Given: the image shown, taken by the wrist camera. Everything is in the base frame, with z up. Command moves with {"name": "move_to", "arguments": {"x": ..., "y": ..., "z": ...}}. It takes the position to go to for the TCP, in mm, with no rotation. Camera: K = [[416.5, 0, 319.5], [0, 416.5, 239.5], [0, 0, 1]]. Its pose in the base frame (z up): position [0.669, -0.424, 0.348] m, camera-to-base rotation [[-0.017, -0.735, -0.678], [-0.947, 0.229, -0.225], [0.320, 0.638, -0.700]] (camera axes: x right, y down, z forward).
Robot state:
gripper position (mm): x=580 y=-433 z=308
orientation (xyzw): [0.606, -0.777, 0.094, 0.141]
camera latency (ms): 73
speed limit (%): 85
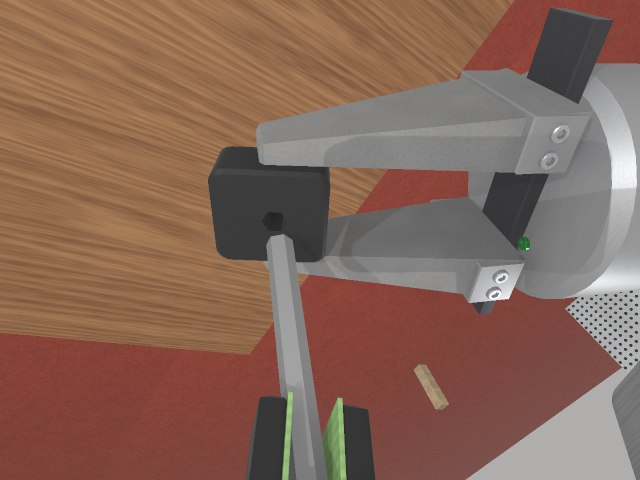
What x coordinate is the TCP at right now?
580 mm

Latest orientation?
[0.606, -0.777, 0.094, 0.141]
